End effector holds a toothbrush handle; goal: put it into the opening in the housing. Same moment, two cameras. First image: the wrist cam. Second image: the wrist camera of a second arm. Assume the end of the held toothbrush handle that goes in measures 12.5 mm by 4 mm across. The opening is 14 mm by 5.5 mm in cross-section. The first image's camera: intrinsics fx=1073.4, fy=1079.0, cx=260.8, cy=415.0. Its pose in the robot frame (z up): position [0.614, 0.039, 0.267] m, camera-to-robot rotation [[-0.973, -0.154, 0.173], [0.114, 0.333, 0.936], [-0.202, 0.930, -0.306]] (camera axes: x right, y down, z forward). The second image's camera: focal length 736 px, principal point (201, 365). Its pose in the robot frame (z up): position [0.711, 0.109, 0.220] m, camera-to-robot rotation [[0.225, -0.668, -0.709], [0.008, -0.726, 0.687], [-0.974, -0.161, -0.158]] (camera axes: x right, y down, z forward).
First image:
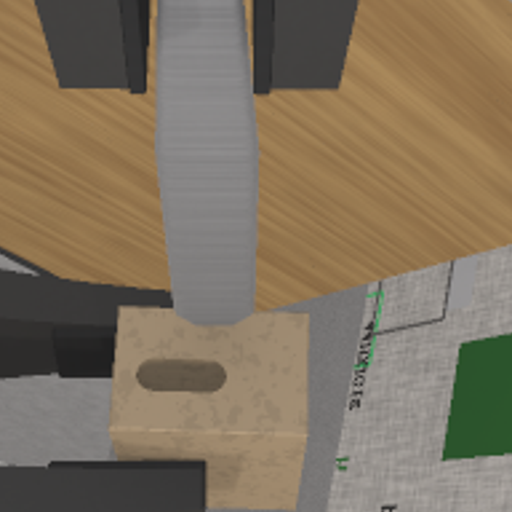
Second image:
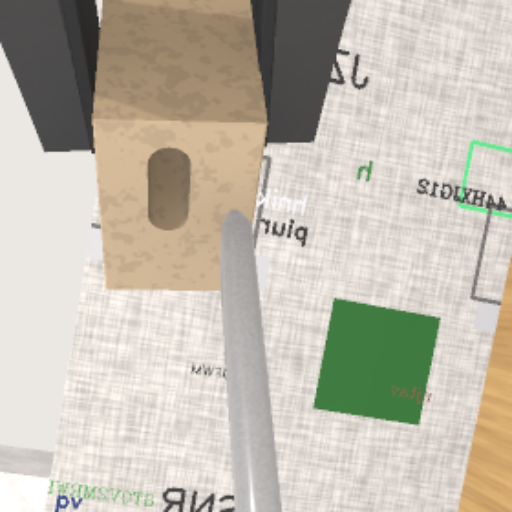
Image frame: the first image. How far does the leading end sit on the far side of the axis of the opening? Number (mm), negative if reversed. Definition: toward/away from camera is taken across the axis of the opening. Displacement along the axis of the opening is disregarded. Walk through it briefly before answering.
The first image: leading end at (214, 318), opening at (181, 375)
The second image: leading end at (233, 231), opening at (168, 191)
Let g be the gap along the axis, d the offset away from the first image's camera, and s the offset to the right in the first image
s ≈ 5.9 mm
In the first image it looks 8.1 mm out along the axis: 0.41 g + 0.91 d - 0.04 s = 8.1
In the second image it looks 5.3 mm out along the axis: 0.66 g - 0.08 d + 0.75 s = 5.3
Solving: g = 2.3 mm, d = 8.1 mm
=> 8.1
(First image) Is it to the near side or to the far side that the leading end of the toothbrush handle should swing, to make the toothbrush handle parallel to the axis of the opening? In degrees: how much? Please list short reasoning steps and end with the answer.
If it were straight, the toothbrush handle would be seen about 27° from end-on
It's seen about 27° from end-on
Its rear end leans 27 - 27 = 0°
=> 0°
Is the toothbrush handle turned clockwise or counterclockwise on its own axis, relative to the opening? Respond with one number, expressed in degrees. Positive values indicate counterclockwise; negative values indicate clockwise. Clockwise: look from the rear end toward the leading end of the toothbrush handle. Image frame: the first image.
3
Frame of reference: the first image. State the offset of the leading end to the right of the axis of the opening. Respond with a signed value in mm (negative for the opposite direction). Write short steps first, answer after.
Leading end at (214, 318), opening at (181, 375)
Gap along the axis ≈ 2.2 mm
Pushed straight in, it lands at (215, 325)
Its miss has a component of 37.7 px right
Scale that way ≈ 6.36 px/mm
Offset = 37.7 / 6.36 = 5.9 mm
=> 5.9
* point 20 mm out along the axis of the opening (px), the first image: (174, 315)
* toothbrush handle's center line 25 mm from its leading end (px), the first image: (211, 233)
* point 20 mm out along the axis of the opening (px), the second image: (170, 307)
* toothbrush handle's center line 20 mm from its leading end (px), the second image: (243, 348)
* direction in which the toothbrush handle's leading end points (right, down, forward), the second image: [-0.03, -0.81, 0.58]
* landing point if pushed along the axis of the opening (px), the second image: (232, 219)
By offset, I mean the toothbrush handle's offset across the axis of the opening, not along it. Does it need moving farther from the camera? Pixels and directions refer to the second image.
No.
